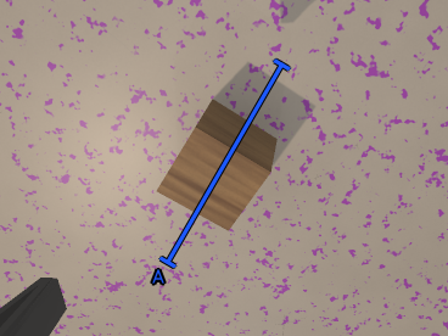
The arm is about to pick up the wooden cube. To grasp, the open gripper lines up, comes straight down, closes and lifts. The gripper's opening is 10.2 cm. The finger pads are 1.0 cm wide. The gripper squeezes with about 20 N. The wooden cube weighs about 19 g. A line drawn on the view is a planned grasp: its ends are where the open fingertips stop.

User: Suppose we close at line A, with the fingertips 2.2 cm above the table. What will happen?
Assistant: It's held firmly, and lifts cleanly.
